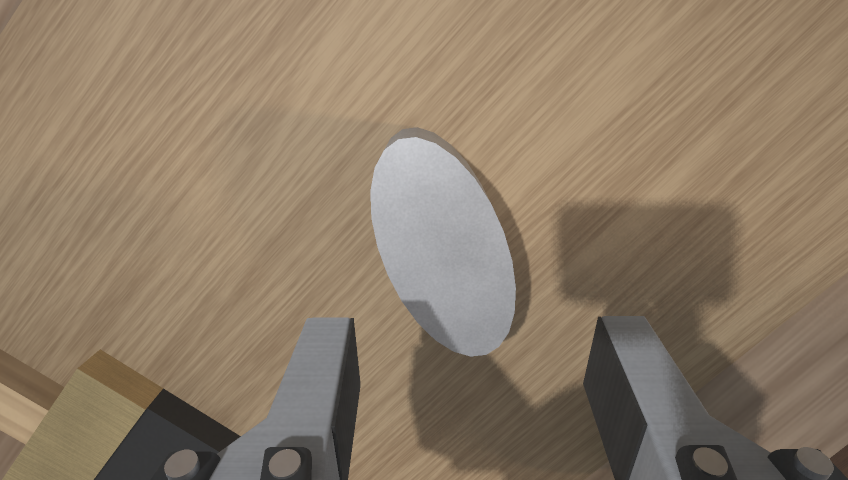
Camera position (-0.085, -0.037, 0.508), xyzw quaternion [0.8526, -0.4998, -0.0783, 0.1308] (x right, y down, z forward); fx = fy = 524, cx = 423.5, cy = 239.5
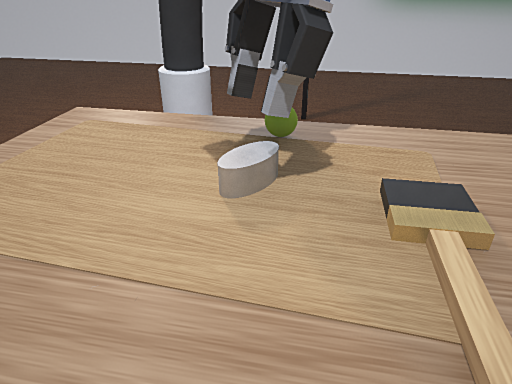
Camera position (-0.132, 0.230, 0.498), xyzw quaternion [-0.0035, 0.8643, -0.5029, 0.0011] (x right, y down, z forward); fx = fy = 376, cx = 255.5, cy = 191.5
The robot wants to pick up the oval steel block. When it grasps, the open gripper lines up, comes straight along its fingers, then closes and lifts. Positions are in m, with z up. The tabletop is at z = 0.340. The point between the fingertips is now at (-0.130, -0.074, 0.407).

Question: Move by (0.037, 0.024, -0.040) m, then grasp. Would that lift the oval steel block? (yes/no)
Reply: no
